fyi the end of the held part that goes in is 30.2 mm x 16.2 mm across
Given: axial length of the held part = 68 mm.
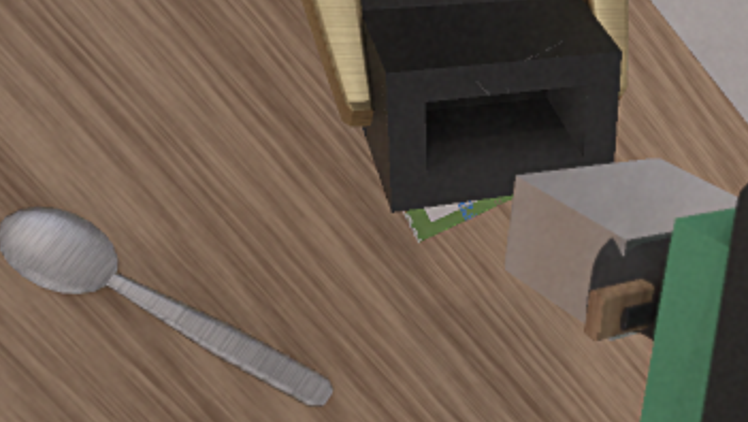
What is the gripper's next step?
Swing the held part's tail end 20.4 degrees left, pivoting on its tip. Roll it 11.0 degrees counterclockwise, as seen from its tail end. Move the held part 5 mm left and 1 mm away from the camera. Then push it straight in.

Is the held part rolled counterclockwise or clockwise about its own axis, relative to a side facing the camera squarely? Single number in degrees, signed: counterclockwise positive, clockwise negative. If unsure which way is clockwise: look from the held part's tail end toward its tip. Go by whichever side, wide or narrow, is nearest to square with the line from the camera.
30.3
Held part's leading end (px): (581, 208)
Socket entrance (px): (508, 131)
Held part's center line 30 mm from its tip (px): (699, 277)

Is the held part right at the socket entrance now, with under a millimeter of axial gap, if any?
No
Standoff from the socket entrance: 32 mm
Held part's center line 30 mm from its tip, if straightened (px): (643, 316)
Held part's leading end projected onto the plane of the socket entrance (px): (528, 117)
